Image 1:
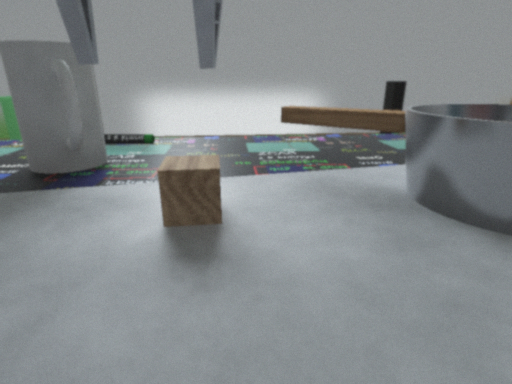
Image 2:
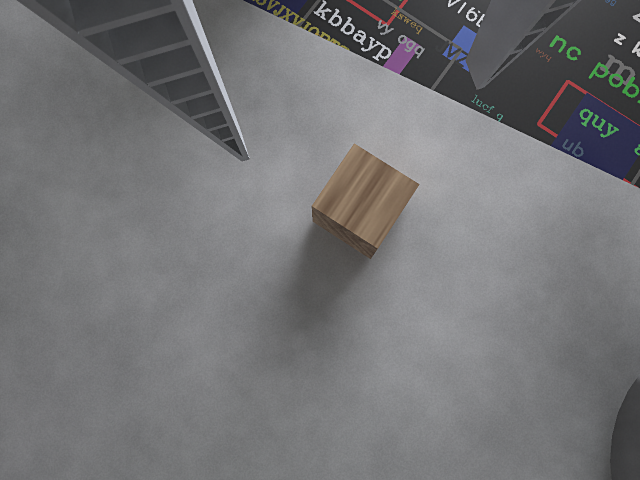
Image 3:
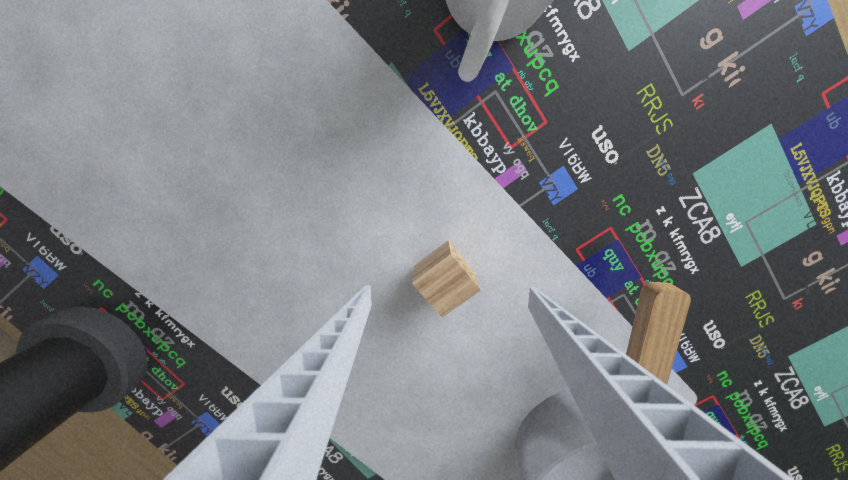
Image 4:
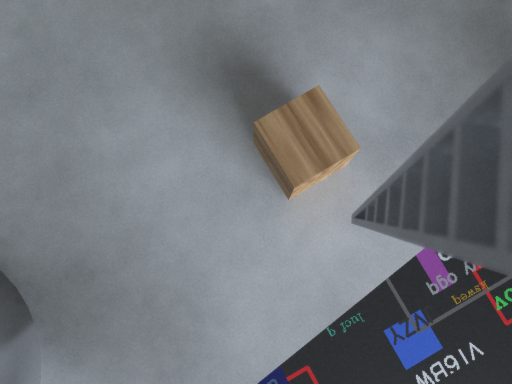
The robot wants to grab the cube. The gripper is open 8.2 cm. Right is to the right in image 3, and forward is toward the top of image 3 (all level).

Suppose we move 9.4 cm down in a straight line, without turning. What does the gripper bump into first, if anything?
The table
